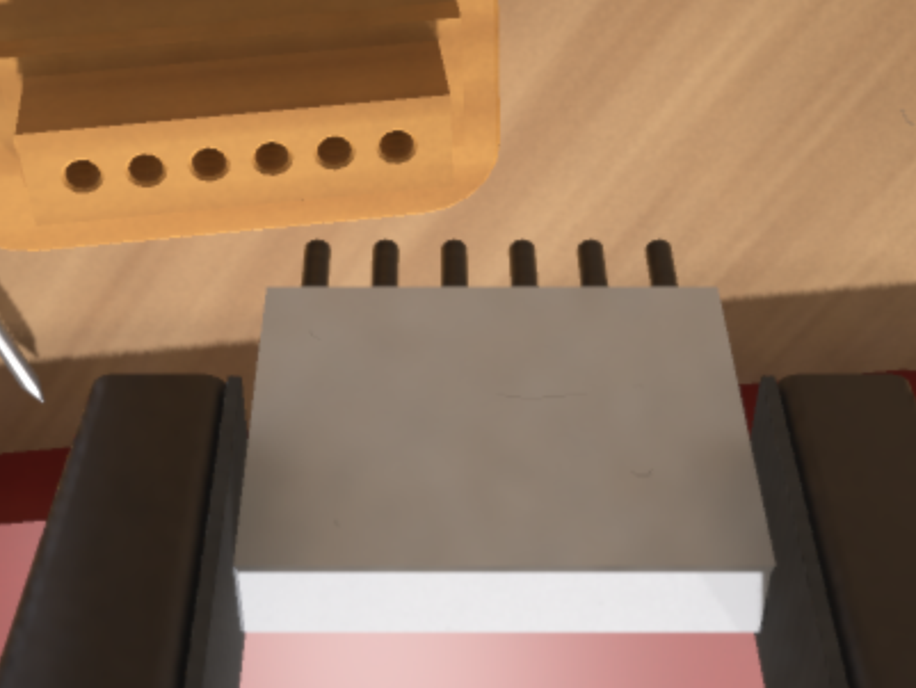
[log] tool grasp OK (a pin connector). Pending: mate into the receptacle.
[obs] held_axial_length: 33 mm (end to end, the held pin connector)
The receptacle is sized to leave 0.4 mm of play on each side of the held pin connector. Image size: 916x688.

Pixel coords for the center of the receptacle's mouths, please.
(240, 161)
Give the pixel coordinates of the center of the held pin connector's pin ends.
(487, 249)
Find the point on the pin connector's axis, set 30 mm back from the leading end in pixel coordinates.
(501, 567)
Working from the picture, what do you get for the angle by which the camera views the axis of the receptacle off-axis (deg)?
35.0°
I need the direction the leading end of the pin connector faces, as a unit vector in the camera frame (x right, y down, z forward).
[0.00, -0.62, 0.78]
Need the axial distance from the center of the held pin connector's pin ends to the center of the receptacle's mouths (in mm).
14.4 mm
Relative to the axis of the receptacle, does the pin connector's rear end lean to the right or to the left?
left
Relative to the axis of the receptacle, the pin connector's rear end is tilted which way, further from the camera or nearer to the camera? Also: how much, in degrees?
further, 0.9°
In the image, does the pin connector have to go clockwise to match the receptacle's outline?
No.
